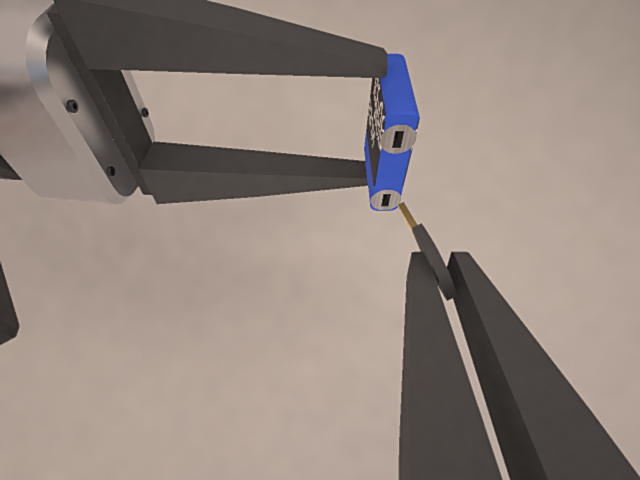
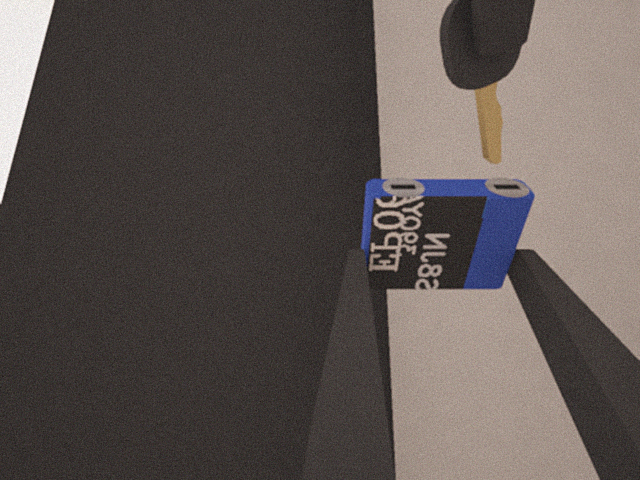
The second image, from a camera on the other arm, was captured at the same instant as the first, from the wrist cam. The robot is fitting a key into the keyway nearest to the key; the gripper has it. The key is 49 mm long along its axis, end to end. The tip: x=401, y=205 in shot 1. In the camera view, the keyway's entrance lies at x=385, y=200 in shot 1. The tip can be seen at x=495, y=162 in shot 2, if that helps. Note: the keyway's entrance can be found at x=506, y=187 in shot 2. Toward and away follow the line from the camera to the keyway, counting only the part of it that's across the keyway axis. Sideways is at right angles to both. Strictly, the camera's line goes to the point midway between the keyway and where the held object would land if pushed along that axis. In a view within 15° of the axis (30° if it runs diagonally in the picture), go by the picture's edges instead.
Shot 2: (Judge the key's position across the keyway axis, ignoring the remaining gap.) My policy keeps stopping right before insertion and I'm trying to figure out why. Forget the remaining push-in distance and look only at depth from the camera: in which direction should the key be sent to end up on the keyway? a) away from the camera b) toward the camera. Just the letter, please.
b
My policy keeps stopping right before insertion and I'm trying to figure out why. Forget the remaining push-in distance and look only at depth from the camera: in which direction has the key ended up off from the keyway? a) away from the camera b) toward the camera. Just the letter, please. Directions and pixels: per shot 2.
a
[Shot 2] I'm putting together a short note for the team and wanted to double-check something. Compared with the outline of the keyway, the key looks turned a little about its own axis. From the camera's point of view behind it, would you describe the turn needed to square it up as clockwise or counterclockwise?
Clockwise
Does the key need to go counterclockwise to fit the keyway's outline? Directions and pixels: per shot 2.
No
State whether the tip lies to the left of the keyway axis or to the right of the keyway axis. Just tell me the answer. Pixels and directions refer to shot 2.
Left
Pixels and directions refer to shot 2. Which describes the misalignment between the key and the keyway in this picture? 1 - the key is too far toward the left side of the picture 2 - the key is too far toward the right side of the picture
1
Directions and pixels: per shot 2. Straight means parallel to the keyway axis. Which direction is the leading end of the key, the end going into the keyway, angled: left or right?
right
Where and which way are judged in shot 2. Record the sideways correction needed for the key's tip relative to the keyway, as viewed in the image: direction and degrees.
Left, 19.2°
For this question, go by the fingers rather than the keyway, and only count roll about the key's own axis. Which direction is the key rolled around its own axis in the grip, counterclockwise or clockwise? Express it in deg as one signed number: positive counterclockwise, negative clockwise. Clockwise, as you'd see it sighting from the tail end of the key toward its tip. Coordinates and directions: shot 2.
25.8
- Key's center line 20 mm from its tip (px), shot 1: x=417, y=233
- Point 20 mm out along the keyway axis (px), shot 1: x=391, y=237
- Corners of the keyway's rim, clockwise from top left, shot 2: x=492, y=184, x=516, y=184, x=521, y=189, x=496, y=189
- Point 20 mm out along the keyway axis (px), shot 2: x=526, y=124
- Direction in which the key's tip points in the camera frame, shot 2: [0.30, 0.84, 0.45]
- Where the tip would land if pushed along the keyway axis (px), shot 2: x=490, y=179
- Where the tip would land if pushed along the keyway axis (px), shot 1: x=399, y=195
